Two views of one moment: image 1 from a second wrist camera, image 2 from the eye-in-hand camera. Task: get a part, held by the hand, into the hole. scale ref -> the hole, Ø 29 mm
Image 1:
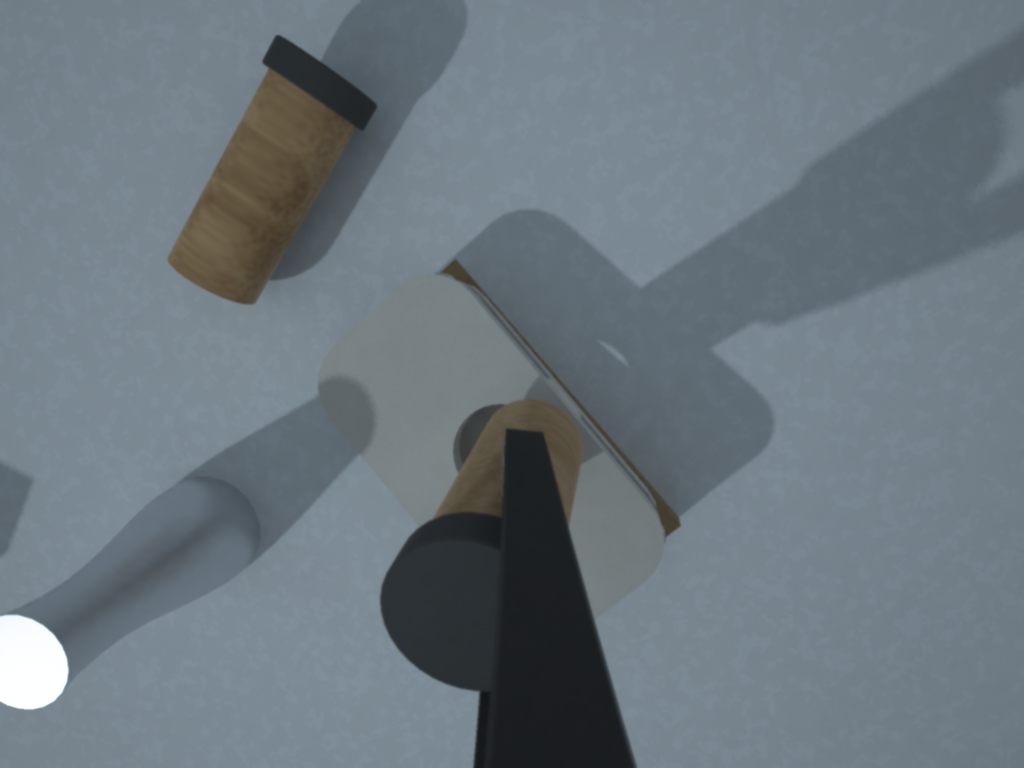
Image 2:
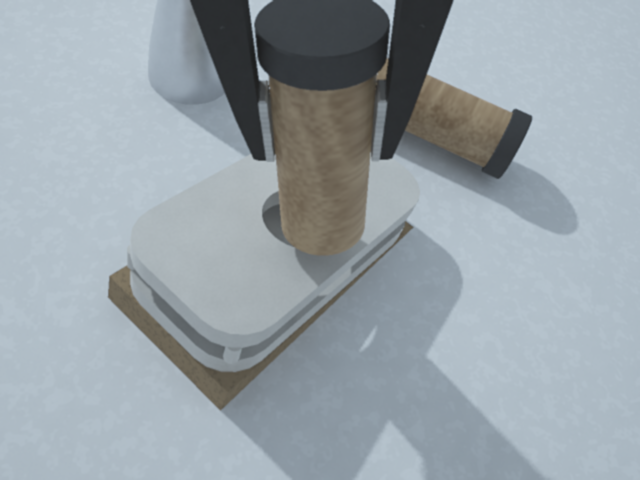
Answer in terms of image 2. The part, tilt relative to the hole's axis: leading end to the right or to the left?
Right
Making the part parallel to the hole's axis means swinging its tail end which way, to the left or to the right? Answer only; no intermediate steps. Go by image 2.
Right
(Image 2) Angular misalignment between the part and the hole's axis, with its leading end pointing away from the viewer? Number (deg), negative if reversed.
+3.7
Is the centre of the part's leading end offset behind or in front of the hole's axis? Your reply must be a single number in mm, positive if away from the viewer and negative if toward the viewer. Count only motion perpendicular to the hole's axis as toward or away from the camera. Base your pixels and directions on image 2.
-8.0
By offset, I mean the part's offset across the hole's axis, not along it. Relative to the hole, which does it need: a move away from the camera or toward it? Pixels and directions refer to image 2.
away
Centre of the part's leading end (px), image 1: (532,446)
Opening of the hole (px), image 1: (501,453)
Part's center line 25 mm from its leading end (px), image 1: (516,489)
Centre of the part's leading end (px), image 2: (323,223)
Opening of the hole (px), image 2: (301,217)
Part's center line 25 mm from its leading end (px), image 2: (322,167)
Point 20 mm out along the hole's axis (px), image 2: (315,177)
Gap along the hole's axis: 9.3 mm
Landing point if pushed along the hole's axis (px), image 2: (316,240)
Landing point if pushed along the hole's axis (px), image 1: (536,440)
